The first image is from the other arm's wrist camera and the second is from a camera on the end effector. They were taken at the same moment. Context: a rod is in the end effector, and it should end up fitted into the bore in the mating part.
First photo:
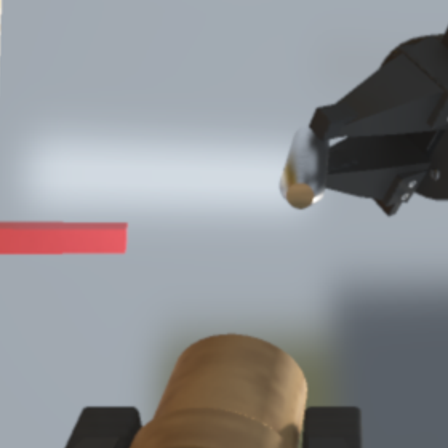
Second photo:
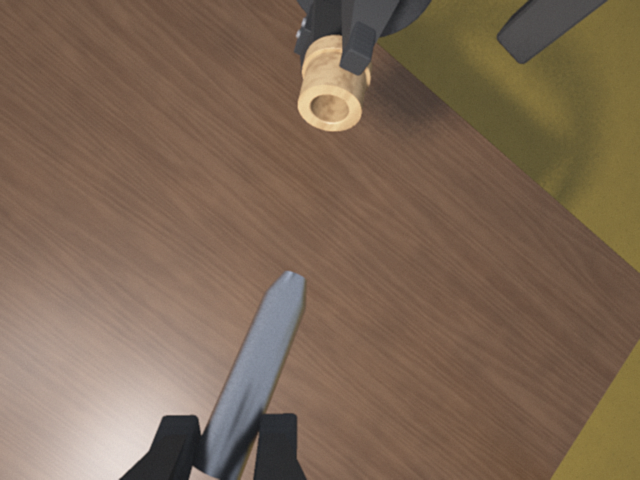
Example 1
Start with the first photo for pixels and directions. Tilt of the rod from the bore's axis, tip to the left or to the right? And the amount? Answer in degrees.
right, 1°

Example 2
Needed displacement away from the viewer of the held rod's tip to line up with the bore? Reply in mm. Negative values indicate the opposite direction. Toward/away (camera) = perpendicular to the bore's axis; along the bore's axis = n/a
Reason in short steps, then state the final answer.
The first photo: tip at (300, 196), bore at (240, 385)
The second photo: tip at (295, 276), bore at (329, 109)
Let g be the gap along the axis, d the offset away from the first photo's camera, and s the offset to the right in the first photo
s ≈ 1.8 mm
In the first photo it looks 52.7 mm out along the axis: 0.76 g - 0.65 d + 0.01 s = 52.7
In the second photo it looks -0.3 mm across the axis (right is positive): -1.0 d + 0.02 s = -0.3
Solving: g = 69.6 mm, d = 0.3 mm
So: -0.3

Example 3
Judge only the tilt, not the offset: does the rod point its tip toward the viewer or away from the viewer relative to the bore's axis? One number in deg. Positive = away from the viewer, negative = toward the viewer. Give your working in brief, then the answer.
Tip at (300, 196)
50 mm back along its center line: (310, 147)
If it were straight, that would be at (319, 124)
The difference has a component of 22.7 px away from the viewer
At about 2.46 px/mm, that's 22.7 / 2.46 = 9.2 mm
Its rear end leans asin(9.2 / 50) = 11° that way, so its tip points toward the viewer
So: -11
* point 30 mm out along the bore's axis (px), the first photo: (269, 282)
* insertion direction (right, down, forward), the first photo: [-0.07, 0.44, -0.90]
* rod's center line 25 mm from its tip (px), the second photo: (263, 353)
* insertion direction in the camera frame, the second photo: [0.17, -0.91, 0.39]
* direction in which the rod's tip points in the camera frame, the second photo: [0.35, -0.86, 0.38]
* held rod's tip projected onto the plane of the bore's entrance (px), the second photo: (329, 106)
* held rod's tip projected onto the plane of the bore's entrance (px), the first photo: (249, 388)

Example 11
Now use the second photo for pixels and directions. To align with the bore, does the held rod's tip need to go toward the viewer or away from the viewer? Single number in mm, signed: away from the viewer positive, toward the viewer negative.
1.8

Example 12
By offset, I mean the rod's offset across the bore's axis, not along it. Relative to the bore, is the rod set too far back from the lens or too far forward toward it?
Too far forward toward the lens, 1.8 mm.
